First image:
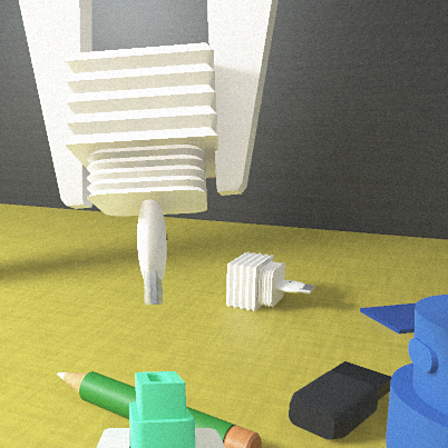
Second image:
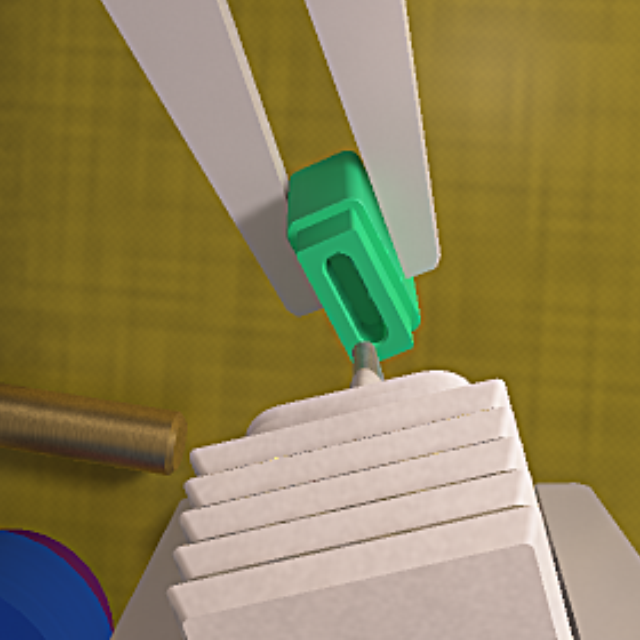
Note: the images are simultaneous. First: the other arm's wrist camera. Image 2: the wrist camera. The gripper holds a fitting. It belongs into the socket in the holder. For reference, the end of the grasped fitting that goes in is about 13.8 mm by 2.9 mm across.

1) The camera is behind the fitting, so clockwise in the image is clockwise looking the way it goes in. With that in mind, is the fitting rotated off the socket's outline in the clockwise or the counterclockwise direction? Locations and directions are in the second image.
It's rotated off in the clockwise direction.
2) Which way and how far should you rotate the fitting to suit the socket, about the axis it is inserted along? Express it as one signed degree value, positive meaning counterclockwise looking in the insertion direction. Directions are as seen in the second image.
+10°
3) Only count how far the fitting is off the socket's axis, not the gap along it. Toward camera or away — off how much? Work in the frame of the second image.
3.8 mm away from the camera.
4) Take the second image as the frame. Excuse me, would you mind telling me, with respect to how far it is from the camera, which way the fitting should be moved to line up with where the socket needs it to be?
Nearer the camera
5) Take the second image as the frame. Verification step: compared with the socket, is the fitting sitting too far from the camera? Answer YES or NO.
YES
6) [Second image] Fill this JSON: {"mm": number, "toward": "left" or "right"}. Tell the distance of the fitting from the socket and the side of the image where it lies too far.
{"mm": 1.6, "toward": "right"}
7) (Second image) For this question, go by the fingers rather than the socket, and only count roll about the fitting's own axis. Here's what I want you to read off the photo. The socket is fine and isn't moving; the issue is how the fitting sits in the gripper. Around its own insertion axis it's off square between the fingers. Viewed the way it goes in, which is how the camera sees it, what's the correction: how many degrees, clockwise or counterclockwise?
13 degrees clockwise
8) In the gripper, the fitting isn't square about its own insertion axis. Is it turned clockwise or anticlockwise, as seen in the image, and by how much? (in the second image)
anticlockwise, 13°
